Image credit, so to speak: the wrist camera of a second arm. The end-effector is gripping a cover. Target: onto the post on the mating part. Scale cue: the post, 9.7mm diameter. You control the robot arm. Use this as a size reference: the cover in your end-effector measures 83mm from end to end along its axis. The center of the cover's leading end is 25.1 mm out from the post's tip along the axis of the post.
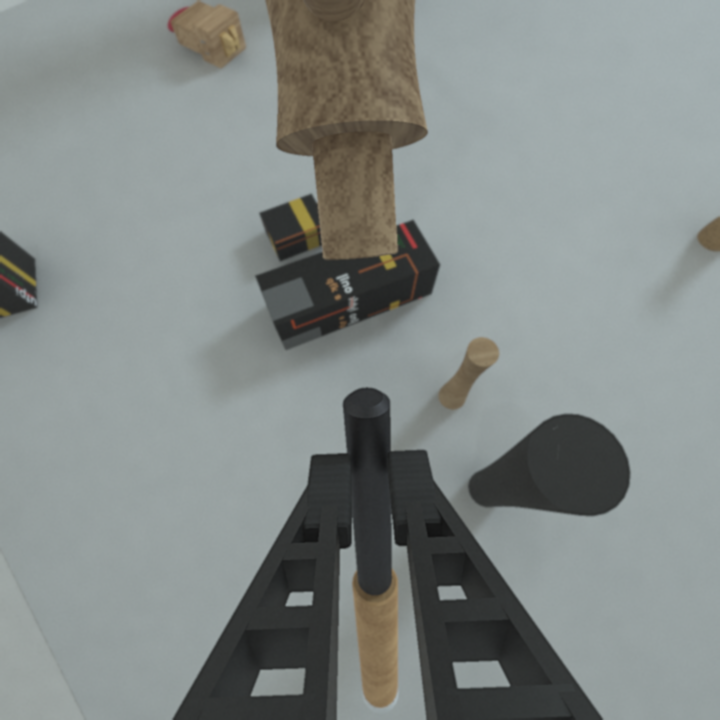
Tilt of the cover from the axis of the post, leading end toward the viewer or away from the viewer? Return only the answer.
Toward

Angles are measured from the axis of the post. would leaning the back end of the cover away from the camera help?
no

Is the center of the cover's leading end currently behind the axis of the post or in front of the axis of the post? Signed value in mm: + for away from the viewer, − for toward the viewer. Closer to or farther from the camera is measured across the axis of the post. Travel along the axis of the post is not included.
+12

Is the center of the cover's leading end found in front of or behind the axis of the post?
Behind

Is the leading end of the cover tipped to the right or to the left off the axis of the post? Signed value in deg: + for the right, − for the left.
+2

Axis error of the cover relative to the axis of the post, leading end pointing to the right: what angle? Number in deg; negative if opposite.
+2

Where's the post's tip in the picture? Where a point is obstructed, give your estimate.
(366, 396)

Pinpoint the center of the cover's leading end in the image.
(360, 255)

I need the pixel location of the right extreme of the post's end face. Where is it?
(383, 396)

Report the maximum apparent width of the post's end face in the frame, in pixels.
34 px

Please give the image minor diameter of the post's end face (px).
20 px

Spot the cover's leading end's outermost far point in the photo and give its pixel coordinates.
(360, 254)

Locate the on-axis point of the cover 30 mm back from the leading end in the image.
(346, 76)

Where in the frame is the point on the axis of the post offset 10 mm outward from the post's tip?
(364, 353)

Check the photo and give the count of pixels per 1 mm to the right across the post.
5.0

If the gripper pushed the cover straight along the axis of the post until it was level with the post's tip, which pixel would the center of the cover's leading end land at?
(365, 365)

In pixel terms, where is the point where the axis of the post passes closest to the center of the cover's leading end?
(360, 276)

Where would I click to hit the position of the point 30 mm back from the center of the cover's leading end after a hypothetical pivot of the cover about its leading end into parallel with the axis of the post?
(351, 65)
